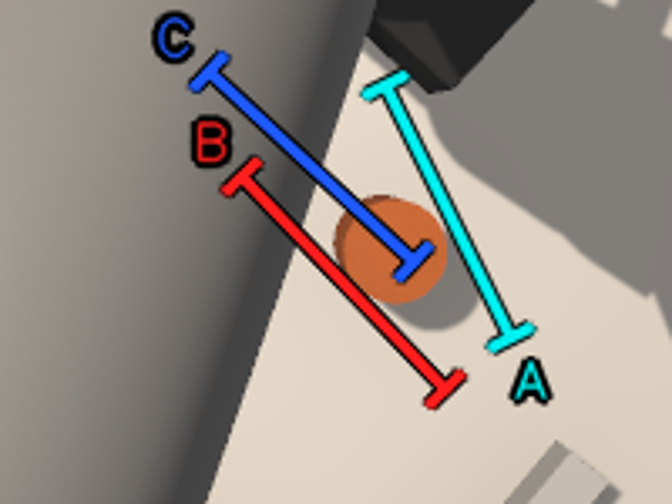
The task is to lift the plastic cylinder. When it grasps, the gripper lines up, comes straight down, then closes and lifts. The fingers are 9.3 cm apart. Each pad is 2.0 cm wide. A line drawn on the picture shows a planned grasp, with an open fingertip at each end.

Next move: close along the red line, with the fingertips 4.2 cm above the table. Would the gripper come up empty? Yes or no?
Yes
